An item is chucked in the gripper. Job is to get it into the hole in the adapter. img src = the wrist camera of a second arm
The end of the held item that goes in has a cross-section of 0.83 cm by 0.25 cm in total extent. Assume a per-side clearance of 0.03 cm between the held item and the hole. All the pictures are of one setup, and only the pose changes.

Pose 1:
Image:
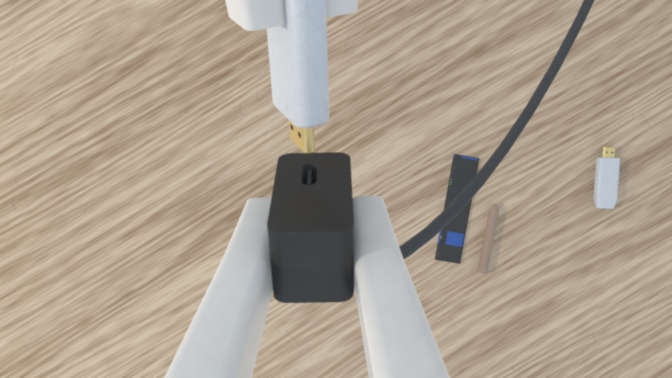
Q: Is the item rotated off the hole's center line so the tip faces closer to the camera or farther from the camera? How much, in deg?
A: 2° farther
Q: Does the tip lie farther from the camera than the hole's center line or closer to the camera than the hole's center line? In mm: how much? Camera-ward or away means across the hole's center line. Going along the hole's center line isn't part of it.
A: 1 mm closer
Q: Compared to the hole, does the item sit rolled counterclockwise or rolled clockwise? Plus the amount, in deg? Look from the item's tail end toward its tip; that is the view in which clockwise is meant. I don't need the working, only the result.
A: 27° counterclockwise

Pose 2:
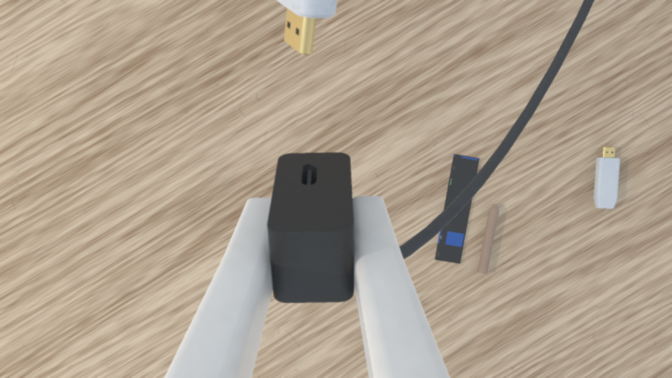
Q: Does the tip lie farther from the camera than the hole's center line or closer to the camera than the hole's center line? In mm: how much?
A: 7 mm closer
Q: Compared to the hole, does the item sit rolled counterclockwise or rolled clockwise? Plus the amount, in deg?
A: 27° counterclockwise

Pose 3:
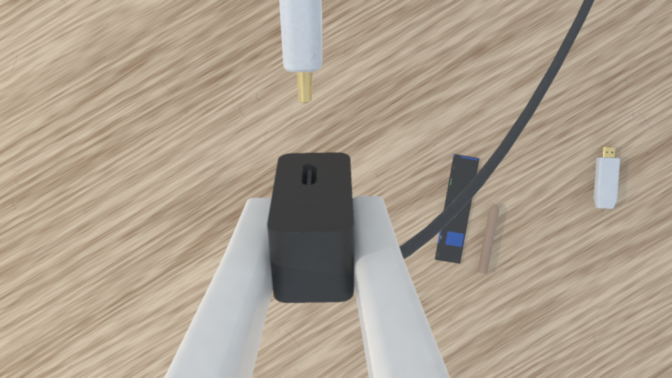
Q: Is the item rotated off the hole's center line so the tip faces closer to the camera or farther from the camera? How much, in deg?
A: 0°
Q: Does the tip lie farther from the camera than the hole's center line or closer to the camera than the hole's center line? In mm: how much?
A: 0 mm
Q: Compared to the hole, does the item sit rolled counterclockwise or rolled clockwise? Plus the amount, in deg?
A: 0°

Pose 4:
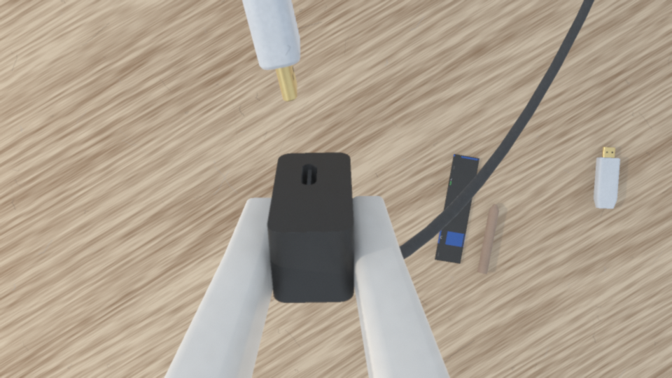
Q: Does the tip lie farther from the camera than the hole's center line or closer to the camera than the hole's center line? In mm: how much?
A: 8 mm closer
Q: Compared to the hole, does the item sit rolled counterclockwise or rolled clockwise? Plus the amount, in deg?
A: 3° counterclockwise

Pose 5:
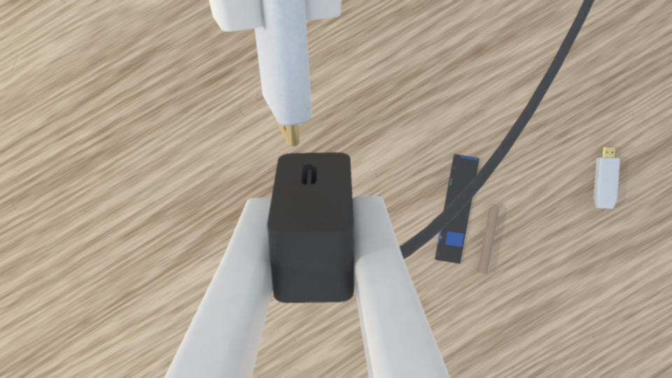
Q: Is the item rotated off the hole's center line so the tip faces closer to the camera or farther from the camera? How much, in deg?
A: 10° farther
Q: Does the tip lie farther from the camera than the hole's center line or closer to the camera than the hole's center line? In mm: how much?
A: 4 mm farther
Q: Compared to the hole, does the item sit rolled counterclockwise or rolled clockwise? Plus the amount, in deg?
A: 20° counterclockwise

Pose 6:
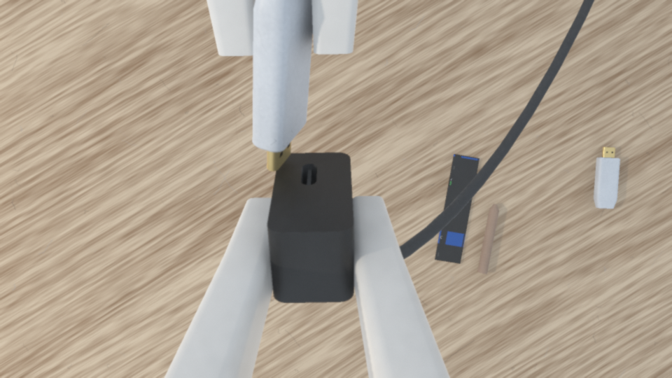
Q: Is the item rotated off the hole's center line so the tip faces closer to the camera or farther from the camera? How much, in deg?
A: 9° farther
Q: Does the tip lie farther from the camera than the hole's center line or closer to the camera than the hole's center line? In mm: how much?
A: 4 mm farther
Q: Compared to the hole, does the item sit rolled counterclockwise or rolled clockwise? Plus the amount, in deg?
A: 21° clockwise
